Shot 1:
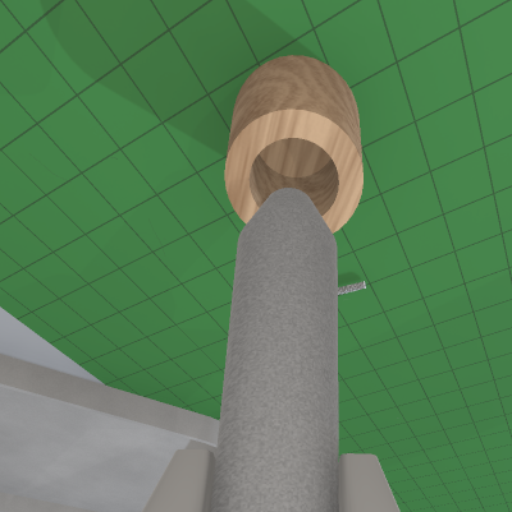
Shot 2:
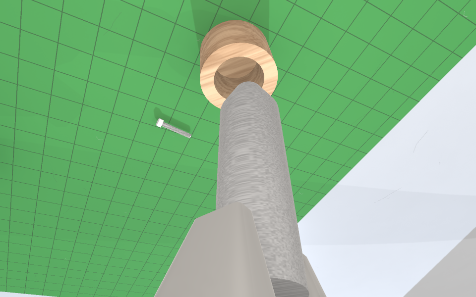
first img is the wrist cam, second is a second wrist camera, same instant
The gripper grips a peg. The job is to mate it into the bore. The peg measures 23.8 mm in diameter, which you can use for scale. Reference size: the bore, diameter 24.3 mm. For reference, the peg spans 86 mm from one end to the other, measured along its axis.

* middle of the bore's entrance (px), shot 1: [294, 184]
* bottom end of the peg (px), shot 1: [289, 209]
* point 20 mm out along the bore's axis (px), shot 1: [292, 232]
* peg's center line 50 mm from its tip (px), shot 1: [281, 378]
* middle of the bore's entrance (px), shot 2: [239, 80]
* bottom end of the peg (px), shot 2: [248, 93]
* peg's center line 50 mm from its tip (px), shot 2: [253, 183]
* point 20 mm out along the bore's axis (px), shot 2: [243, 103]
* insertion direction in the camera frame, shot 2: [-0.09, -0.67, 0.74]
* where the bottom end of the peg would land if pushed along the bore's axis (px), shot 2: [244, 74]
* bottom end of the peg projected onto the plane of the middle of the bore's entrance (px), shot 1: [291, 171]

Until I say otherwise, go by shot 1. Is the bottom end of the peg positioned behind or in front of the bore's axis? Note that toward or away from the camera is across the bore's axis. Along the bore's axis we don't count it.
in front

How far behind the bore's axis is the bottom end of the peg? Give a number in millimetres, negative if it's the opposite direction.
-3.5

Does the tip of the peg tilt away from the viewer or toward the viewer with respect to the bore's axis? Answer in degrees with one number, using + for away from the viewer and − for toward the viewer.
-5.4

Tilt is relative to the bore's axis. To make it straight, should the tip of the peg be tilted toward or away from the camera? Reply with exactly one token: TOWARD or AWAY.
AWAY

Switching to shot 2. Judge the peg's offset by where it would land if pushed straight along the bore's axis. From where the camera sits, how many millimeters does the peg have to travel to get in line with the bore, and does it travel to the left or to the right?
2.9 mm, to the left

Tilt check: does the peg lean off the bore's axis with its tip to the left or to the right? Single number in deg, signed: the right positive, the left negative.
5.0

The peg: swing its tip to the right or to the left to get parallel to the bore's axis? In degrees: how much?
left, 5.0 degrees
